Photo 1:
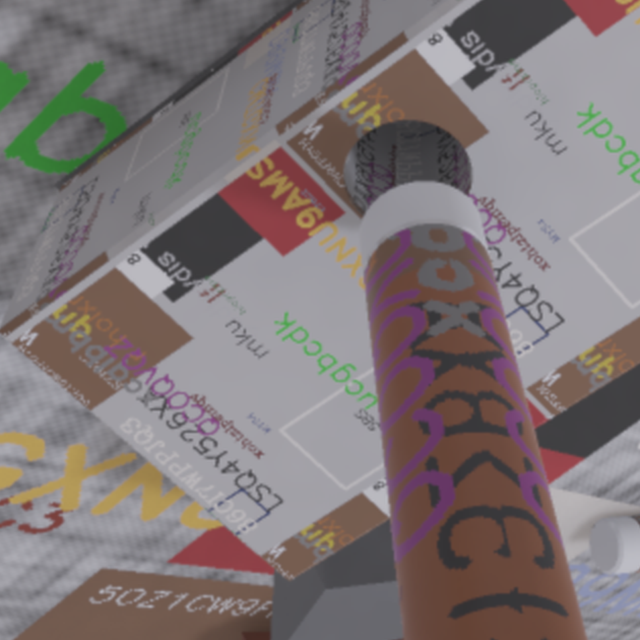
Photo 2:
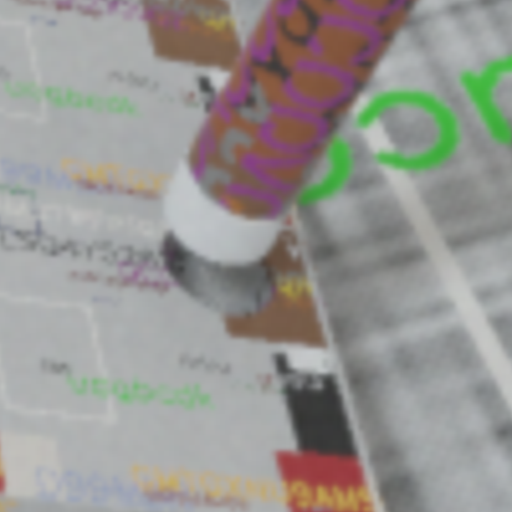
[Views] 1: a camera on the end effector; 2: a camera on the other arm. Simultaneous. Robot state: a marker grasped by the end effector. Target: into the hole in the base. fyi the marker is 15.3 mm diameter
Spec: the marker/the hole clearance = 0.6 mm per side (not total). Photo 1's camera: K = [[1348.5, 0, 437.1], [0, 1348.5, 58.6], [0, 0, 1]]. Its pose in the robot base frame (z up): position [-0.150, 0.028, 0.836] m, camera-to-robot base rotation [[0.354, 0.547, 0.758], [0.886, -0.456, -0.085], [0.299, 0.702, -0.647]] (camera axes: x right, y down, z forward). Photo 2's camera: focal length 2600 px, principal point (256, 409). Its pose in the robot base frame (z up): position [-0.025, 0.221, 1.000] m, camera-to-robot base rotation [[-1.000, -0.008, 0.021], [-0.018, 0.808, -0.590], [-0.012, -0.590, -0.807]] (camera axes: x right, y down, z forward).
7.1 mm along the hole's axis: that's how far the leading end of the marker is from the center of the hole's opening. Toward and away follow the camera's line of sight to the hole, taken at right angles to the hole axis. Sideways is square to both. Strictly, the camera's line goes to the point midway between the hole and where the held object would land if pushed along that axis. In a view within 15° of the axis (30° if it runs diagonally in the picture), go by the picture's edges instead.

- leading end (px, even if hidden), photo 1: (419, 229)
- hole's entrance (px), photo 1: (408, 176)
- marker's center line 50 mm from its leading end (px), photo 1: (476, 538)
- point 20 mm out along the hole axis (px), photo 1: (408, 265)
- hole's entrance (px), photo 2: (218, 266)
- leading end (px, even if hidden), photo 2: (216, 222)
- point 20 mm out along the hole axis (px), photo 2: (284, 165)
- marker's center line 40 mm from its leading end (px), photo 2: (335, 12)
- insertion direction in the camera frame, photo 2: [-0.43, 0.61, 0.67]
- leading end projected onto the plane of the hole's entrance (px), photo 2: (193, 257)
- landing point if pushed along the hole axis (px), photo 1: (419, 199)

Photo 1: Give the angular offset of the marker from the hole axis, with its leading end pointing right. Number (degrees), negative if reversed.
-5

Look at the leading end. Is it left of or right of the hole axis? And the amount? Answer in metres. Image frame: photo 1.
right, 0.0014 m

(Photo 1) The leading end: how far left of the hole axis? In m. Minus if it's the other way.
-0.0014

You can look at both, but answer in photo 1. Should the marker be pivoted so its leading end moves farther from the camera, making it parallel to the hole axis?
yes

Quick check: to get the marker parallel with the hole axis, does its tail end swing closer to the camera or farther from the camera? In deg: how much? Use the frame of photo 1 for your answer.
closer, 2°

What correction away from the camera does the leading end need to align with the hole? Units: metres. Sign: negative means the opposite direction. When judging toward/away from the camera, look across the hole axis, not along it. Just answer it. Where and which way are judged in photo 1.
-0.0034

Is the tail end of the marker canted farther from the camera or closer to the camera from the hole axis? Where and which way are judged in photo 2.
closer

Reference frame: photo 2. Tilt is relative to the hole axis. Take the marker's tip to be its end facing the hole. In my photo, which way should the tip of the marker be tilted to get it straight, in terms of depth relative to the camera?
Toward the camera

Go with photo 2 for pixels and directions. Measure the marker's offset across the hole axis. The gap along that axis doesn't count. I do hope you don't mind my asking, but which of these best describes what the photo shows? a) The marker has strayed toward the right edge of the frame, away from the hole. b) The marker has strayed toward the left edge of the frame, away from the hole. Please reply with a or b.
b

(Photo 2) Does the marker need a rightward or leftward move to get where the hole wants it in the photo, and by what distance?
Rightward, 3.5 mm
